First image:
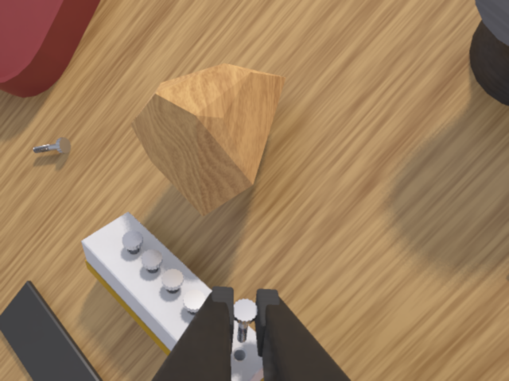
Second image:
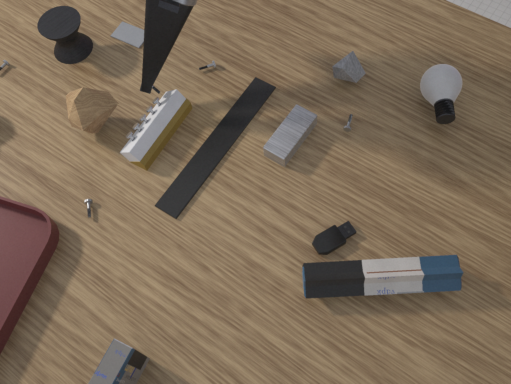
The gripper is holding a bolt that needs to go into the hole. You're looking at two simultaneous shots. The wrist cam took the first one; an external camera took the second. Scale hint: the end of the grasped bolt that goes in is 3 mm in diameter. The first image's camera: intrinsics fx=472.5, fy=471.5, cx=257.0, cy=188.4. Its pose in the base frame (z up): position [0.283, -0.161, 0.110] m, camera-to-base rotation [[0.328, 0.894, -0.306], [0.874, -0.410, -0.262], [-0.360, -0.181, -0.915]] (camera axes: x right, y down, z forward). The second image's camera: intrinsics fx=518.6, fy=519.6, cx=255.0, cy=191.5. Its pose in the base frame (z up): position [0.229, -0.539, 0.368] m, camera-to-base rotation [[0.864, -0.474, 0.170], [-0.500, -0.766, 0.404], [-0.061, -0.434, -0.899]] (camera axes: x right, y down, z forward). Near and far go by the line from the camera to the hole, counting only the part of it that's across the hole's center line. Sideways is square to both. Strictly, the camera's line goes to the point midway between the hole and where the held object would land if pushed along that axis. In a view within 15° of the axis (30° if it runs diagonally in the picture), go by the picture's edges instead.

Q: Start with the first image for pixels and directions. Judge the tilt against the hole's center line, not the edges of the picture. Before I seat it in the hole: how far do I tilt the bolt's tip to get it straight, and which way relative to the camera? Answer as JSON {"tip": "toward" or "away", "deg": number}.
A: {"tip": "away", "deg": 3}
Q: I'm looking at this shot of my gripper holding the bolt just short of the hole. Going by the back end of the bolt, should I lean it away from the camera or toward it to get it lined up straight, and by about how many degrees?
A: Toward the camera, 3°
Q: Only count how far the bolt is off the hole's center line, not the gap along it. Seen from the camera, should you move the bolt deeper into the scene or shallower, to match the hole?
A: Shallower
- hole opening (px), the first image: (239, 354)
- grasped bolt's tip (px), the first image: (241, 338)
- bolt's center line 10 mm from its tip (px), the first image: (243, 322)
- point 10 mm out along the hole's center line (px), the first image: (242, 341)
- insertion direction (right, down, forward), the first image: [-0.11, 0.66, 0.74]
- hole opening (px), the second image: (166, 96)
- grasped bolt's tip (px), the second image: (159, 92)
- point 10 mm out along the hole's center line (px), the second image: (158, 88)
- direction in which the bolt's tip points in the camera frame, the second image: [0.65, 0.56, 0.52]
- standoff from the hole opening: 6.7 mm
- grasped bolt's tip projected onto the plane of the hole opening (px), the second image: (164, 97)
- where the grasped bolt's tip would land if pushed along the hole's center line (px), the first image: (239, 347)
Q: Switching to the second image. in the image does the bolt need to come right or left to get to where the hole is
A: right
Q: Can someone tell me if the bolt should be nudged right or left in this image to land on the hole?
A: It should be nudged right.
